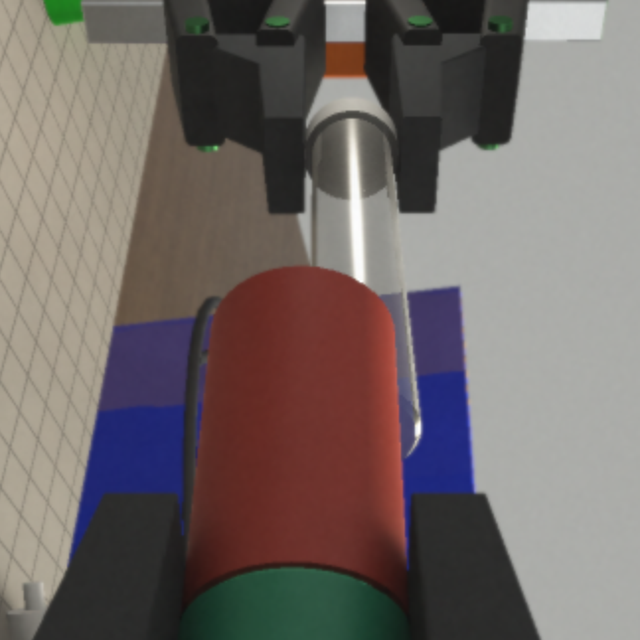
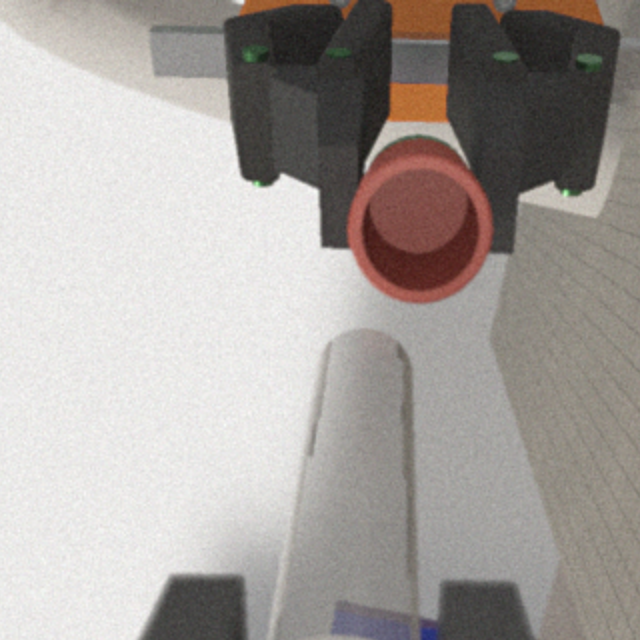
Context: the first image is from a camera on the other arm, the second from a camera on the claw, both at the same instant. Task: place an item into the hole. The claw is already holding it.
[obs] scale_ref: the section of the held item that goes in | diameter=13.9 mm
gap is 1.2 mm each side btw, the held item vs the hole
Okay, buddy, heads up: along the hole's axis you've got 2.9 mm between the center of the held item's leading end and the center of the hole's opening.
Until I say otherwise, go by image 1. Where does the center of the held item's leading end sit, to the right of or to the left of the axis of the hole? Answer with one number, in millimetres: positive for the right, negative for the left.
7.2

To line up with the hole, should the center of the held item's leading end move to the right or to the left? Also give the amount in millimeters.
Left, 7.2 mm

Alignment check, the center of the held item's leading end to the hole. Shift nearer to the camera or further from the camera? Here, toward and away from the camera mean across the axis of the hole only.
Nearer

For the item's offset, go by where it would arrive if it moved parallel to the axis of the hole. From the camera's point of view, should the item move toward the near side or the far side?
Toward the near side.

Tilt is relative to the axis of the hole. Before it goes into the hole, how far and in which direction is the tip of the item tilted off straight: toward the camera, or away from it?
8° toward the camera

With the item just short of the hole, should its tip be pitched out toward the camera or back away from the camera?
Back away from the camera
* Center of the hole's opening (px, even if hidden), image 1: (303, 336)
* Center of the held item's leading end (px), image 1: (365, 435)
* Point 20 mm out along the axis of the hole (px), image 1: (306, 222)
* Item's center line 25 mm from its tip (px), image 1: (359, 320)
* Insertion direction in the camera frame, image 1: [0.00, 0.77, -0.63]
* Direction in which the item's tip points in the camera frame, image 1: [0.01, 0.68, -0.73]
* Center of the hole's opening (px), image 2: (420, 231)
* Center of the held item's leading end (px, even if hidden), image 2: (364, 372)
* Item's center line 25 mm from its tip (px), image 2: (358, 450)
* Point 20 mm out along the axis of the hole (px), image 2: (421, 253)
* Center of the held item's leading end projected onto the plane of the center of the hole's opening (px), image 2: (364, 367)
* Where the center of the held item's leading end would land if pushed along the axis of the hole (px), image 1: (366, 452)

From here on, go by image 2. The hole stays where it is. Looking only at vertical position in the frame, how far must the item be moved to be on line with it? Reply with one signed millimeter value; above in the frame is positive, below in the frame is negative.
+19.0 mm

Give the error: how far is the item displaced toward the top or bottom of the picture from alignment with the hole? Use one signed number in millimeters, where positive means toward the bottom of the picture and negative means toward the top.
+19.0 mm

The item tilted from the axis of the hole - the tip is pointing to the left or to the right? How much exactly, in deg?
0°
